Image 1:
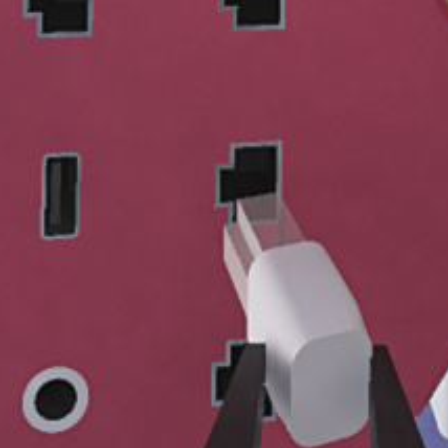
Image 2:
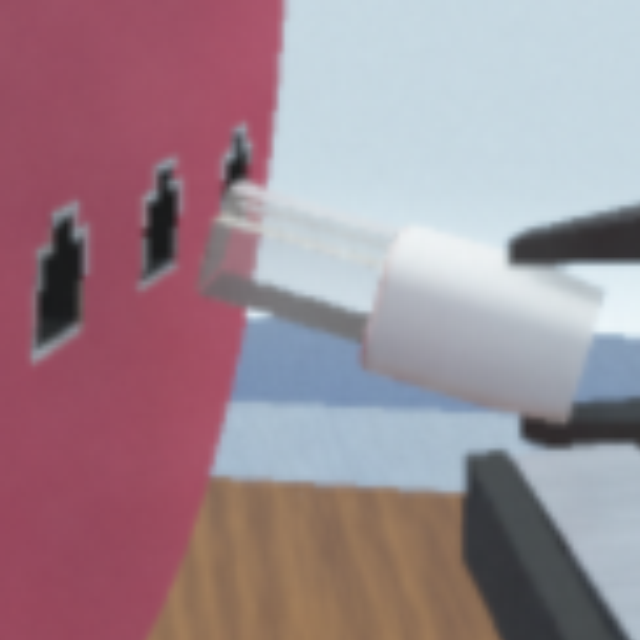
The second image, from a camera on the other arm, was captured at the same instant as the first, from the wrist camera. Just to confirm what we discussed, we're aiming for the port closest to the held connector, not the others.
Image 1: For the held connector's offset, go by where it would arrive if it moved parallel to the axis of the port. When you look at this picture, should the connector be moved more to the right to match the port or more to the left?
right

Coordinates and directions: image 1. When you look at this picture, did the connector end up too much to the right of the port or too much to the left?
left

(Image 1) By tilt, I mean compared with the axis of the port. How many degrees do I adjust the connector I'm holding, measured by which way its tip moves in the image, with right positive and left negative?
10.9°

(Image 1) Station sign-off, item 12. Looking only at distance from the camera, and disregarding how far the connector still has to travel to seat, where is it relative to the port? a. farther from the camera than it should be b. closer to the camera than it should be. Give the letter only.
a
